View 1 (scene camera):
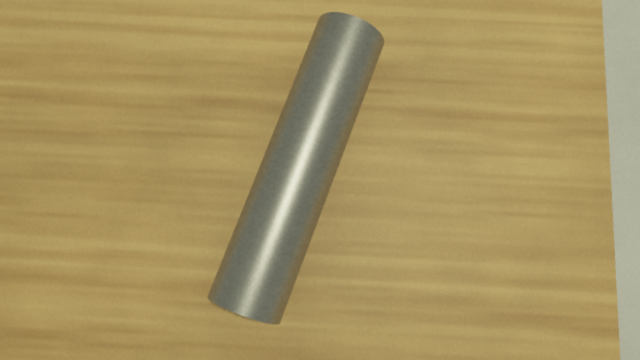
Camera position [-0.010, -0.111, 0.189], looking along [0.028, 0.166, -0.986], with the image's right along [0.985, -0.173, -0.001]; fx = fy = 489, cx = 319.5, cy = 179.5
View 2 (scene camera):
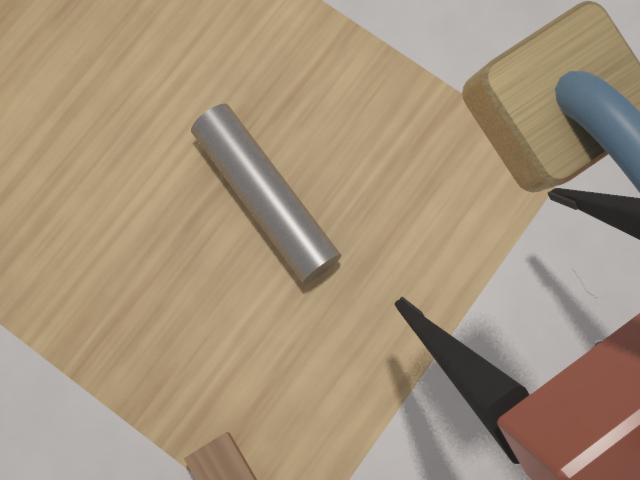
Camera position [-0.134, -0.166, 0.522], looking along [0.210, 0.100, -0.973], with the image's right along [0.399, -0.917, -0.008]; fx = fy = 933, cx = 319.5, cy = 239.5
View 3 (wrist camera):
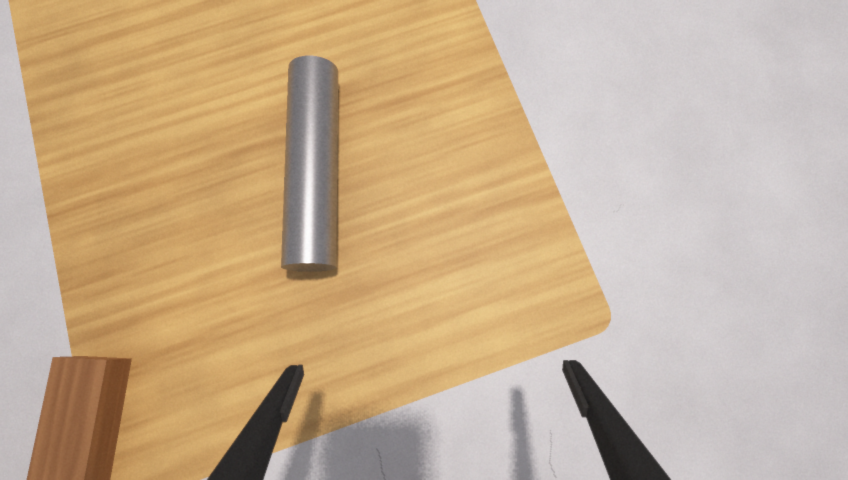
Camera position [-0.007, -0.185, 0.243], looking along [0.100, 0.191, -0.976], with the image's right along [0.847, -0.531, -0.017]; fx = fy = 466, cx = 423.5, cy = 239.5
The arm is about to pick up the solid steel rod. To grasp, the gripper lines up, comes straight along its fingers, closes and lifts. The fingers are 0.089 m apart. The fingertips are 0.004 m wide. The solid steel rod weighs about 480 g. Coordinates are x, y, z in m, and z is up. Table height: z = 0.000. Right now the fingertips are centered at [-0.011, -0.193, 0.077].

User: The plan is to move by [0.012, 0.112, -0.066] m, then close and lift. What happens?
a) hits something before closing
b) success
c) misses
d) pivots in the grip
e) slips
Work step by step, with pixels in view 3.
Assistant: Open fingertips: [255, 164] and [422, 161]
Their height above the table: 0.011 m
Way in: clear.
The fingers overlap it by 0.020 m from their tips.
Width at the pads: 0.026 m
Once gripped, the pads press on it head-on.
Weight: about 480 g
Center of mass: [311, 164]
The pads can hold that.
Answer: b

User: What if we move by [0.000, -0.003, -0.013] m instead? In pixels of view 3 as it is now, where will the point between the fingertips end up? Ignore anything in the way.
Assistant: [436, 371]

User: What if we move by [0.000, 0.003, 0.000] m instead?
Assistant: [427, 358]

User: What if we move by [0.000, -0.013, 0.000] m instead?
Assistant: [453, 400]
